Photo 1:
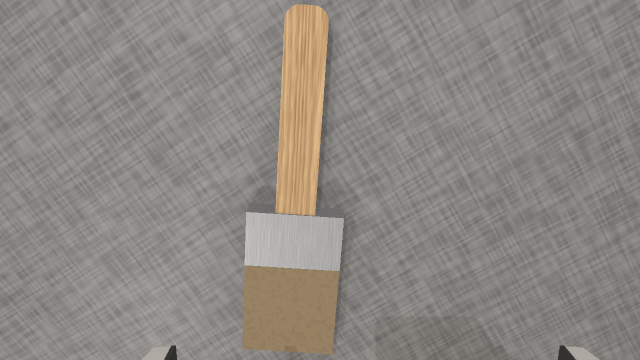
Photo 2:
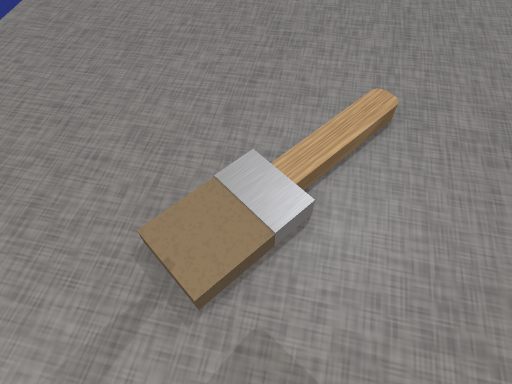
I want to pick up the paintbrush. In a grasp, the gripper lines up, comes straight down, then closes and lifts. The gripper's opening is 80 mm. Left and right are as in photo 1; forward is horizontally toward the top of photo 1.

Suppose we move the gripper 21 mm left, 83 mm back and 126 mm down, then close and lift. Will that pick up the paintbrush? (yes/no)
no

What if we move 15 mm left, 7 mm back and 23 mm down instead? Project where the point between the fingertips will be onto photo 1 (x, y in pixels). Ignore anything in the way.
[302, 324]

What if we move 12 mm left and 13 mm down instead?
[311, 320]

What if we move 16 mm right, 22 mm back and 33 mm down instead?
[411, 352]
